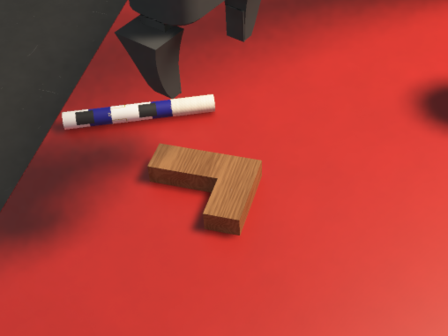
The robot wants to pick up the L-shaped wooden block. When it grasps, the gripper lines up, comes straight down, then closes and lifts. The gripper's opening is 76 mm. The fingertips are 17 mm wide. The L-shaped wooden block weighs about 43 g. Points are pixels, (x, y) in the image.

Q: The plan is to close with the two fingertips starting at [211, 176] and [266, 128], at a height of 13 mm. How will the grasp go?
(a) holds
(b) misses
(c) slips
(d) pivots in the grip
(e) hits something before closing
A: e
